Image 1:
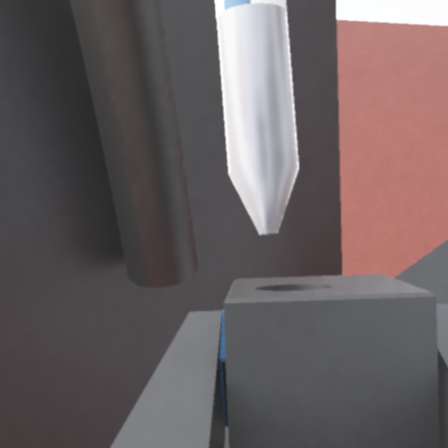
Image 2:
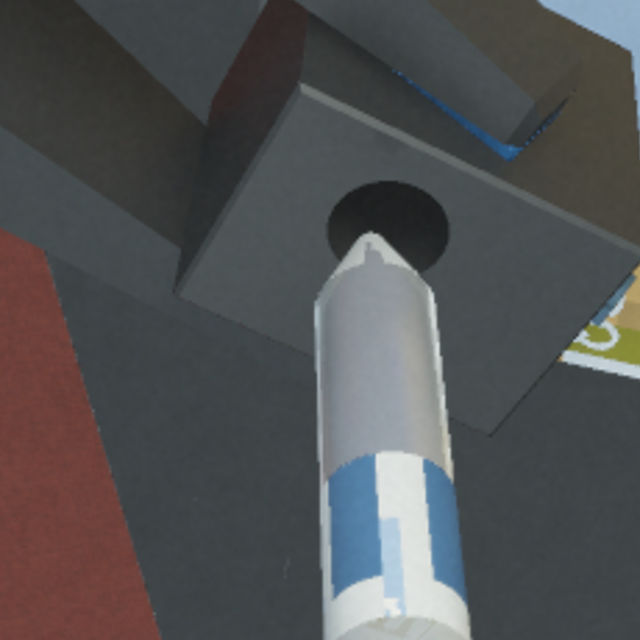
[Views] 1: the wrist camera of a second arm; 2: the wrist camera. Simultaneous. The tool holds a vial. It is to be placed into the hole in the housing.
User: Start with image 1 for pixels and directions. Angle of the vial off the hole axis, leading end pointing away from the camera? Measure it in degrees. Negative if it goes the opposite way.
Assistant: -5

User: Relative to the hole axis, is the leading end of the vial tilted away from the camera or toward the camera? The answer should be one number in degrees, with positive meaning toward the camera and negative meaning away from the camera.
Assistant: 5

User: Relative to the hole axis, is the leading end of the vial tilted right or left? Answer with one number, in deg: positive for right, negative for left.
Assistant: 3

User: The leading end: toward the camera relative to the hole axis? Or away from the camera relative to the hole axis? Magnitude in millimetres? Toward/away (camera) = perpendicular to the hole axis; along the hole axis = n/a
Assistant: 4 mm toward

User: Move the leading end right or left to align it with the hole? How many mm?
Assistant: 4 mm right

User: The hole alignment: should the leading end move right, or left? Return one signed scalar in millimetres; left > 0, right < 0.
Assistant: -4
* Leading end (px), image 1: (268, 234)
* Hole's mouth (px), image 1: (293, 287)
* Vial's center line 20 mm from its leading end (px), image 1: (259, 118)
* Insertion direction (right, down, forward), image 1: [0.04, 1.00, 0.05]
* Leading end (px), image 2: (370, 244)
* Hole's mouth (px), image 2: (387, 232)
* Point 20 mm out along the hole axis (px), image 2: (379, 349)
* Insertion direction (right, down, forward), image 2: [0.12, -0.73, 0.67]
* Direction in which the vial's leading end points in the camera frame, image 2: [0.03, -0.74, 0.68]
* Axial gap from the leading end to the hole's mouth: 10 mm
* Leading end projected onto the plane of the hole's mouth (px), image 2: (374, 190)
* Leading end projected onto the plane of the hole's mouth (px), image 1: (270, 290)

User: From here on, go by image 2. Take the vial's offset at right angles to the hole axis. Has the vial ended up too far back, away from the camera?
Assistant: No

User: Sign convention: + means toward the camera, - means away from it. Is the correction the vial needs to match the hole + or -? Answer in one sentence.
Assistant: The correction is -.

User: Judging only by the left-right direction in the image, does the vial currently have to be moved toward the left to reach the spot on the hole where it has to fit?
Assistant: No

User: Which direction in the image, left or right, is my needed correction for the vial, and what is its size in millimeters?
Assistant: Right, 2 mm
